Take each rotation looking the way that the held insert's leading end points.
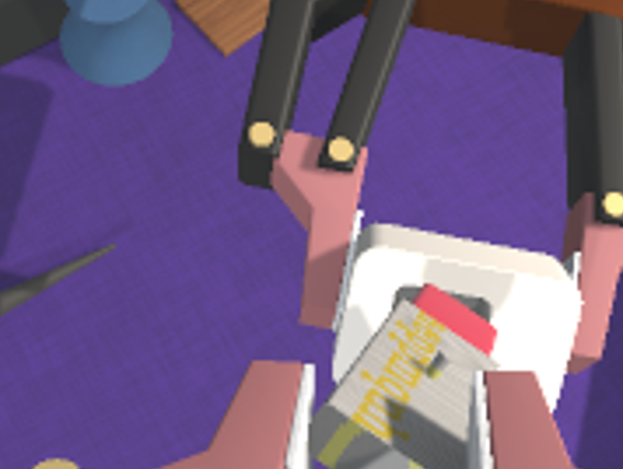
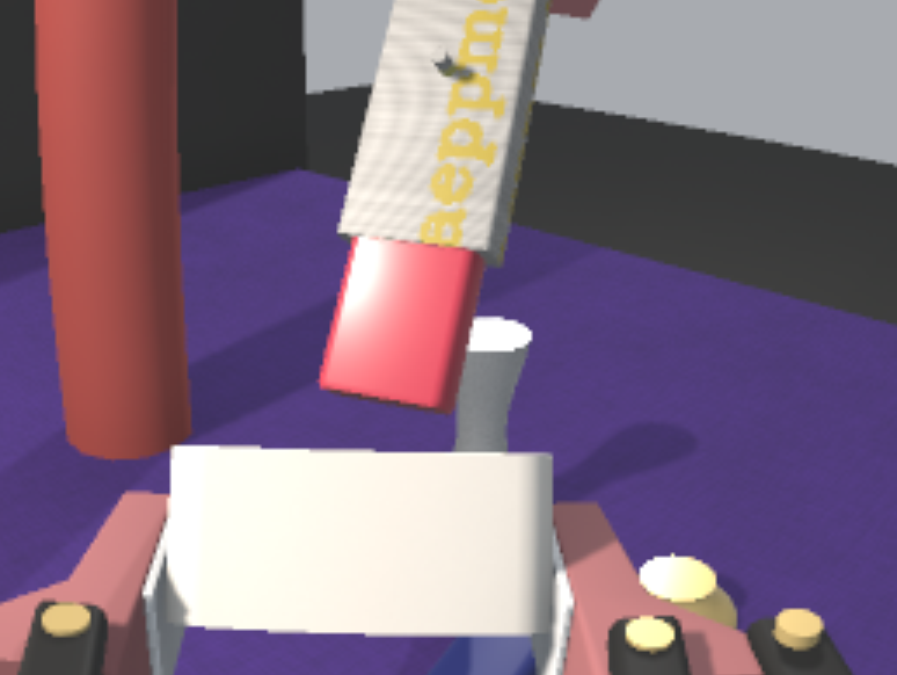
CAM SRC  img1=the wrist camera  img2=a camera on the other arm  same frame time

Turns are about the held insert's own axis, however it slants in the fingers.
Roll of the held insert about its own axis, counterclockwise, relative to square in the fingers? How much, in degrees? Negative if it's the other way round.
-31

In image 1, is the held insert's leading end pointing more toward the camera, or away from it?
Away
